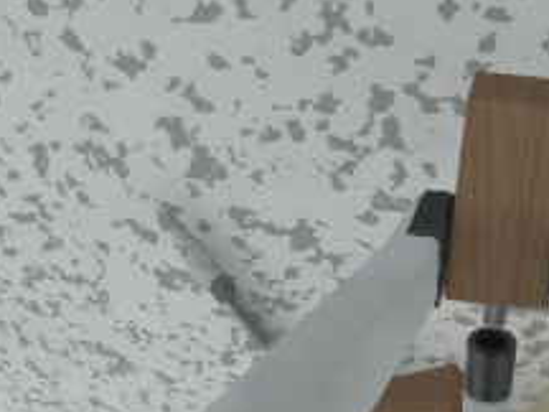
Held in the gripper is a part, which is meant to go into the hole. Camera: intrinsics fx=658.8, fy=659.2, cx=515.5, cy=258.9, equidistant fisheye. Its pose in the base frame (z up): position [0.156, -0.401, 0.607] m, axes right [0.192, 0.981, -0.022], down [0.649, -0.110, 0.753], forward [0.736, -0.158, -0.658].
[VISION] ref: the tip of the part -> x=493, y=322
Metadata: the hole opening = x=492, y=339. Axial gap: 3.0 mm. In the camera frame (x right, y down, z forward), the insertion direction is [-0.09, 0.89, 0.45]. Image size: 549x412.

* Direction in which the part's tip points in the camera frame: [-0.10, 0.84, 0.53]
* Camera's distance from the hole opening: 16.0 cm
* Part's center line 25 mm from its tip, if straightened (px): x=502, y=228
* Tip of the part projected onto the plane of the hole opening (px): x=493, y=332
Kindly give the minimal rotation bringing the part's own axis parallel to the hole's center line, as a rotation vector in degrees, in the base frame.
[-2, -5, 0]
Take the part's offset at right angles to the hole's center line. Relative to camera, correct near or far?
Near
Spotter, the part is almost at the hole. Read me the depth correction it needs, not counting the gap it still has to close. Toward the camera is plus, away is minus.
+3 mm
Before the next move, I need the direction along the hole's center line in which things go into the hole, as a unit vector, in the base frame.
[0.89, -0.26, 0.37]
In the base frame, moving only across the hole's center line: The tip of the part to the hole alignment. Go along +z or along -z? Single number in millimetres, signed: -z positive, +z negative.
-3
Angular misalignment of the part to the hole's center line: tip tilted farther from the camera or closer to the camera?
Farther
